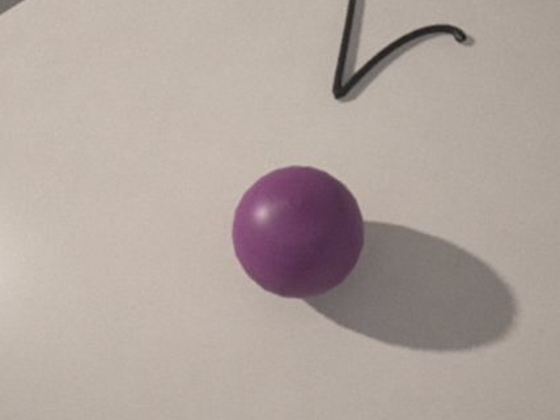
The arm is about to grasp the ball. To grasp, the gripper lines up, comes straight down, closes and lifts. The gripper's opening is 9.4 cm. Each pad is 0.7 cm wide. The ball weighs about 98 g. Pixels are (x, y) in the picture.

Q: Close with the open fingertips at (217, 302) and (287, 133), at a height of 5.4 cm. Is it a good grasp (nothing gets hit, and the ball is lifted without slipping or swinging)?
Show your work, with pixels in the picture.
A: Way in: clear.
The fingers overlap it by 0.9 cm from their tips.
They meet a corner or a slope.
That's too steep for friction to hold.
Answer: No
